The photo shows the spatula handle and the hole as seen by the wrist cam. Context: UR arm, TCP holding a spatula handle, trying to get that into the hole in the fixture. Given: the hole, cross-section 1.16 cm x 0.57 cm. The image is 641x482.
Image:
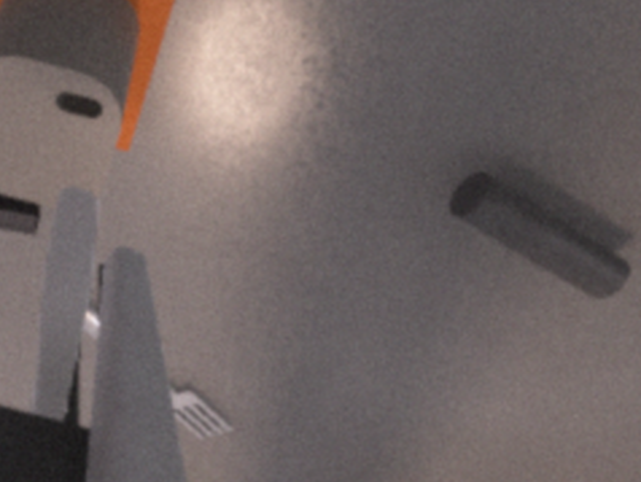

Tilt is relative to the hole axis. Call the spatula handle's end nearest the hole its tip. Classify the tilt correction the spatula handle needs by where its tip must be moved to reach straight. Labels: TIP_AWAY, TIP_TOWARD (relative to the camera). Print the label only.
TIP_TOWARD
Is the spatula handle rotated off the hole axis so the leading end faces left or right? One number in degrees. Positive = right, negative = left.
-1
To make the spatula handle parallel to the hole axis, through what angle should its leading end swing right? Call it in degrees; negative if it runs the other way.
+1
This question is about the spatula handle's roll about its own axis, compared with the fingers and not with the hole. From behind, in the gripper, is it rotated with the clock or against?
against
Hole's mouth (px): x=79, y=105
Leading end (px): x=79, y=192
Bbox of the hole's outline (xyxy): [55, 92, 103, 118]
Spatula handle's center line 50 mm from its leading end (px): x=64, y=303
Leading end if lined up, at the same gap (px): x=59, y=183
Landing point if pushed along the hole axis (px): x=98, y=114
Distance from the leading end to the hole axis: 5.0 mm
